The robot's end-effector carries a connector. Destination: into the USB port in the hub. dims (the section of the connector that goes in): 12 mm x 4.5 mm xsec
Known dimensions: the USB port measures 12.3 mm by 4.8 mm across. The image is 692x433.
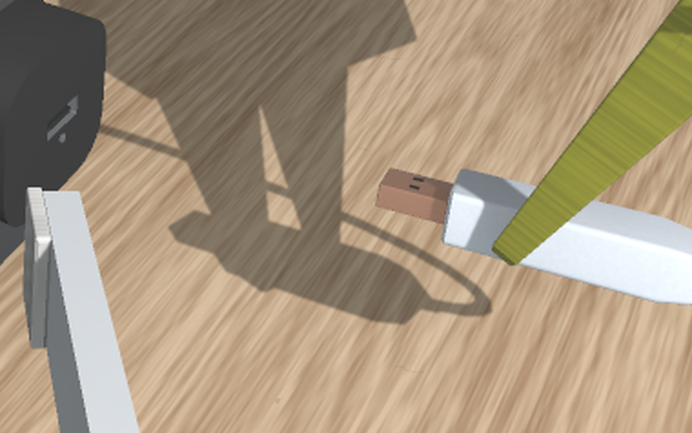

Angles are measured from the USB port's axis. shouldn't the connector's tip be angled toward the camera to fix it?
no

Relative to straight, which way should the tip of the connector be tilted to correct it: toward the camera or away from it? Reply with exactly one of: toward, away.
away

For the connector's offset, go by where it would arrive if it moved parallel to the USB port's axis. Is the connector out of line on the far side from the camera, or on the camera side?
On the far side from the camera, 11.0 mm.

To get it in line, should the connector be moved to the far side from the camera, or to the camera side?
To the camera side, 11.0 mm.

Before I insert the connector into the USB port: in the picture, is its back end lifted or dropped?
Lifted

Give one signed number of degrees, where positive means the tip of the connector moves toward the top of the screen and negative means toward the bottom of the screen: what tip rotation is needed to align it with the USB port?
5.9

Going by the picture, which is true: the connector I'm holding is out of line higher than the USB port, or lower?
higher
